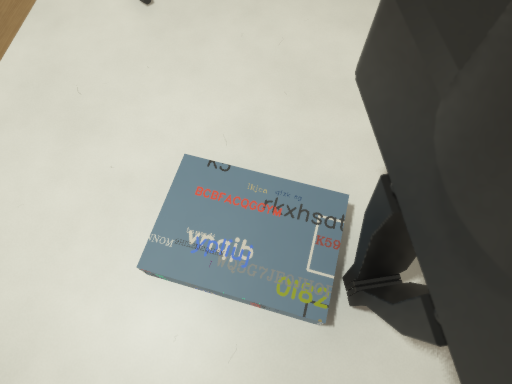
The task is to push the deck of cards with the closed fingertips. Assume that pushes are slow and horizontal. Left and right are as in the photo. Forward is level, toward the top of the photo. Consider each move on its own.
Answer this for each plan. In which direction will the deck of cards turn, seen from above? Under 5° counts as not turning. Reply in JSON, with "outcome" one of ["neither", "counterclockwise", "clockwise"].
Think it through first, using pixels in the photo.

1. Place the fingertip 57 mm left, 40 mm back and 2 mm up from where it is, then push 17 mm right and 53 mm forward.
Center of mass: [248, 234]
Path: [249, 382] to [283, 260]
Looking along the push, its line passes 21 mm right of the center of mass.
Pushing on the right turns it counterclockwise.
Answer: {"outcome": "counterclockwise"}

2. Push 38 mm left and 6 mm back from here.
Center of mass: [248, 234]
Path: [367, 288] to [289, 300]
Looking along the push, its line passes 35 mm left of the center of mass.
Pushing on the left turns it clockwise.
Answer: {"outcome": "clockwise"}

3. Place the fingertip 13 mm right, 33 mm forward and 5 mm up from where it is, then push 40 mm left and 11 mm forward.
Center of mass: [248, 234]
Path: [386, 221] to [306, 200]
Looking along the push, its line passes 25 mm right of the center of mass.
Pushing on the right turns it counterclockwise.
Answer: {"outcome": "counterclockwise"}

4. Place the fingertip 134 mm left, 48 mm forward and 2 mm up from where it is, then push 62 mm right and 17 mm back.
Center of mass: [248, 234]
Path: [107, 196] to [220, 227]
The line of the push goes through the center of mass.
That leaves almost no lever to turn it.
Answer: {"outcome": "neither"}

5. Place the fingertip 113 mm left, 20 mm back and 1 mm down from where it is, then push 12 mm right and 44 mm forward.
Center of mass: [248, 234]
Path: [130, 332] to [167, 241]
Looking along the push, its line passes 40 mm left of the center of mass.
Pushing on the left turns it clockwise.
Answer: {"outcome": "clockwise"}

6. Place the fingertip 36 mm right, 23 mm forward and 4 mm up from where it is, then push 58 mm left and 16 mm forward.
Center of mass: [248, 234]
Path: [434, 239] to [317, 209]
Looking along the push, its line passes 23 mm right of the center of mass.
Pushing on the right turns it counterclockwise.
Answer: {"outcome": "counterclockwise"}

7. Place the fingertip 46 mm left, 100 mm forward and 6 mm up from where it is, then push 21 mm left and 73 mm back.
Center of mass: [248, 234]
Path: [270, 113] to [232, 231]
Looking along the push, its line passes 7 mm right of the center of mass.
Pushing on the right turns it counterclockwise.
Answer: {"outcome": "counterclockwise"}
